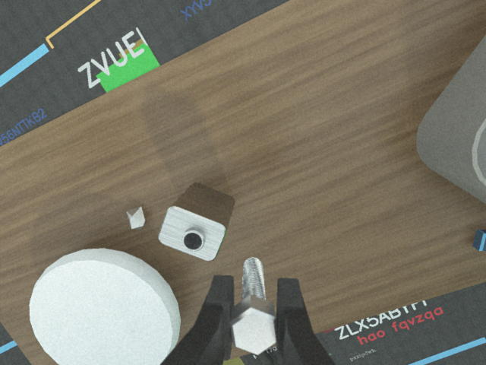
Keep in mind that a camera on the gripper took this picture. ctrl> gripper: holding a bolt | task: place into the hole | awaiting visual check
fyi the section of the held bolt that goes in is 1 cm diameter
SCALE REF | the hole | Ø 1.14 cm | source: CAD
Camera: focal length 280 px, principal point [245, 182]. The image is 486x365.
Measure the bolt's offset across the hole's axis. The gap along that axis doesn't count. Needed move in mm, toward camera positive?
-10.7 mm
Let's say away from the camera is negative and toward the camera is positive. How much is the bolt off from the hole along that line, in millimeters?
+10.7 mm
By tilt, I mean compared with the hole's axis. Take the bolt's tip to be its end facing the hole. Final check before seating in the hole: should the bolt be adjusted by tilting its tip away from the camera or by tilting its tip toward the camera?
It should be adjusted by tilting its tip 6° toward the camera.
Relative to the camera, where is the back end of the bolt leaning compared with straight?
Toward the camera
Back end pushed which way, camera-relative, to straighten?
Away from the camera.
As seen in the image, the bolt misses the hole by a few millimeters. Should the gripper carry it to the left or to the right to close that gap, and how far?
To the left, 36.0 mm
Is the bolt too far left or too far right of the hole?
right
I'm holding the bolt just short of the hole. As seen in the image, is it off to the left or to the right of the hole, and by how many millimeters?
To the right, 36.0 mm
